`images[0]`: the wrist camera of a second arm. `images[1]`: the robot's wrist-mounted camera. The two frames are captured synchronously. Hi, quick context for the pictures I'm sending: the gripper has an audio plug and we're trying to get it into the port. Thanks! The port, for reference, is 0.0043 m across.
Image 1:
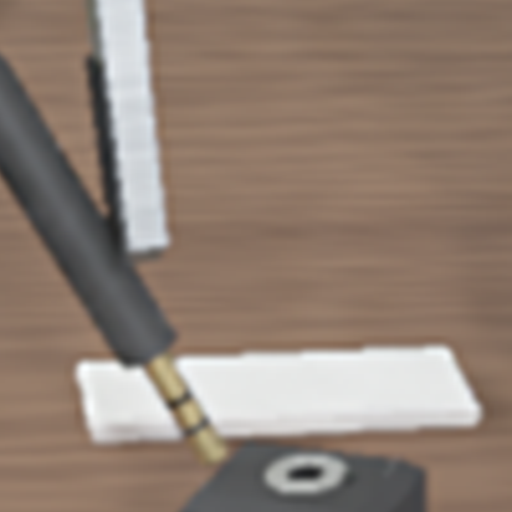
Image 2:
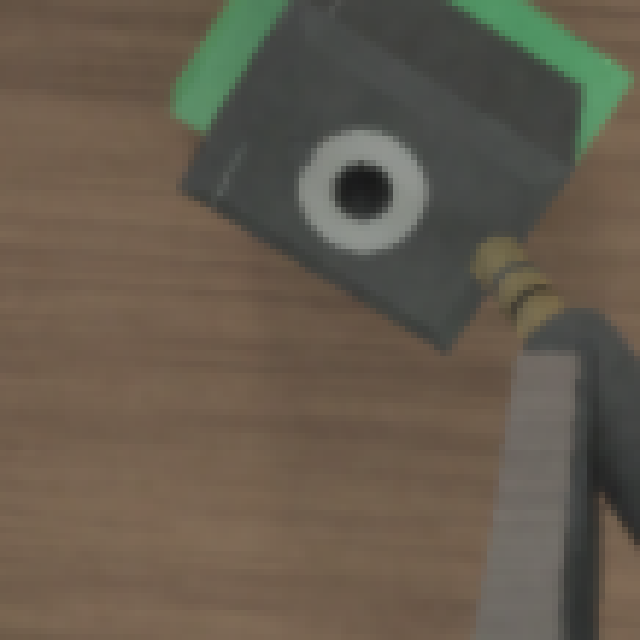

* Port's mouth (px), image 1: [306, 473]
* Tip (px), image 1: [216, 458]
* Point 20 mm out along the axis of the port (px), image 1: [292, 298]
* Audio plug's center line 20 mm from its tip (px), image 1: [120, 305]
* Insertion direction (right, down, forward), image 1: [0.11, 0.86, 0.49]
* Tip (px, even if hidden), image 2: [494, 256]
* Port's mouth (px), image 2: [362, 191]
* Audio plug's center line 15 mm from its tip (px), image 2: [575, 364]
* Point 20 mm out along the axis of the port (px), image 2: [321, 311]
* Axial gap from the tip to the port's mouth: 1.3 mm
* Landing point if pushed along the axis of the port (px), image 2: [495, 249]
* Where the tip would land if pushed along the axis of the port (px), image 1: [217, 469]
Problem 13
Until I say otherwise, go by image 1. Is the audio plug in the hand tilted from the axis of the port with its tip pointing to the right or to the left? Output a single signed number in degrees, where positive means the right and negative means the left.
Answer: 25
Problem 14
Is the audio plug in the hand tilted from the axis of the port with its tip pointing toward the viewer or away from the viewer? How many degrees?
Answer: 3 degrees toward
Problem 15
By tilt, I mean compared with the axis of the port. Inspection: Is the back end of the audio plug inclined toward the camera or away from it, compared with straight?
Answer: The back end is inclined 3° away from the camera.
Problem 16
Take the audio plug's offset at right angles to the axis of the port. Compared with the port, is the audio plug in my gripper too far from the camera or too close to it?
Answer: It's too far from the camera.
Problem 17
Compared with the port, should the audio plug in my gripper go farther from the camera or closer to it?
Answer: It should go closer to the camera.
